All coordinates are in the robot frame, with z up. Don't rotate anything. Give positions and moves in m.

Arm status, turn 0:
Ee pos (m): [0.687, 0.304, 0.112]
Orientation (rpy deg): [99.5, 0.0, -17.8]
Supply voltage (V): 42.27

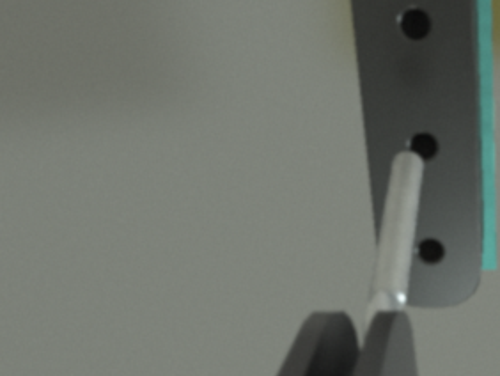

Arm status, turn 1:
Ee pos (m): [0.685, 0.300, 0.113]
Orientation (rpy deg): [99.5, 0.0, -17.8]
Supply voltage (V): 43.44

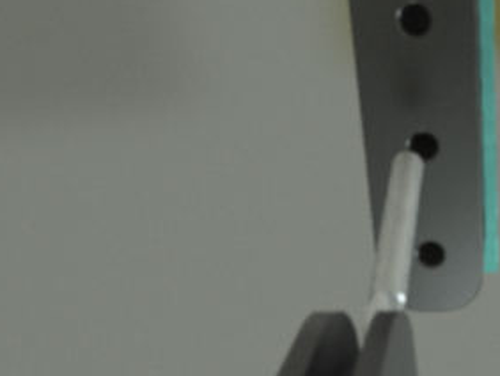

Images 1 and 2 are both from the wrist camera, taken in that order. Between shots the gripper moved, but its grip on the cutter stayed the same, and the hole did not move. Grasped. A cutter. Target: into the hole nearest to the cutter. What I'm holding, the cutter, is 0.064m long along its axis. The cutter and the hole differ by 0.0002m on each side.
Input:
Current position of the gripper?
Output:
[0.685, 0.300, 0.113]

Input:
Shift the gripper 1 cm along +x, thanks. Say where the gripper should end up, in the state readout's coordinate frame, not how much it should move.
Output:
[0.695, 0.300, 0.113]
